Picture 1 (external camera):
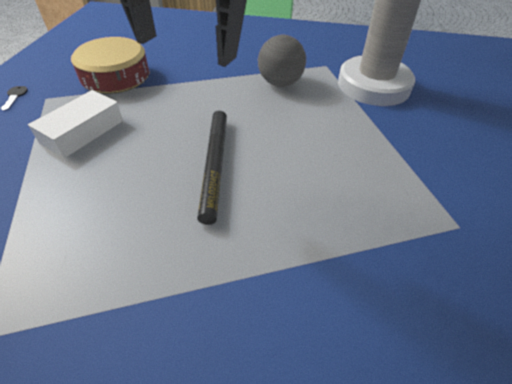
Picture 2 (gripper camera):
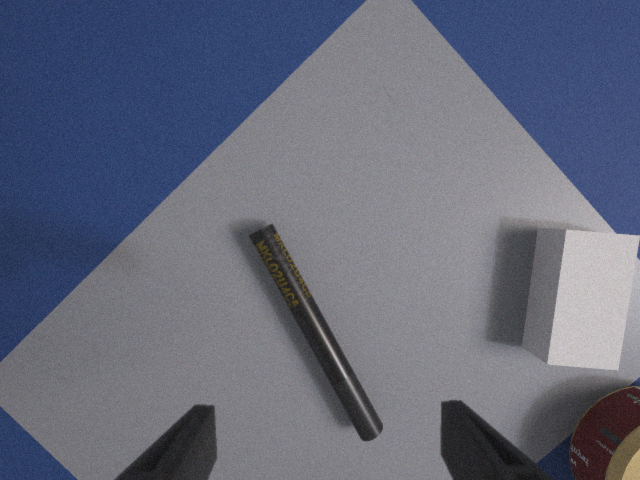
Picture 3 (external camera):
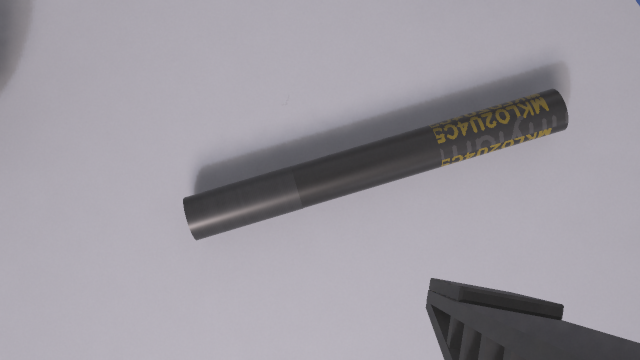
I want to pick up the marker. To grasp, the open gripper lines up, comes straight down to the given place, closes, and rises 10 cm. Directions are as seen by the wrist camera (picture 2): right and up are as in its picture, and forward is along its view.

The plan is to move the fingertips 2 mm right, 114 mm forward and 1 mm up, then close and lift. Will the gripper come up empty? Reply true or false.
false

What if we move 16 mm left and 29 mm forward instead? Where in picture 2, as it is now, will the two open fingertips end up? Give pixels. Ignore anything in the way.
(196, 384) and (365, 381)

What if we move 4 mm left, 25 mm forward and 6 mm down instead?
(226, 406) and (401, 404)

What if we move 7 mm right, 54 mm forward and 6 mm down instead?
(272, 372) and (411, 369)

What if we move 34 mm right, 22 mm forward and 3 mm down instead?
(336, 402) and (516, 399)

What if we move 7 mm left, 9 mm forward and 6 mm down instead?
(203, 435) and (406, 432)

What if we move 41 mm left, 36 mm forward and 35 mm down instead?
(136, 469) and (296, 466)
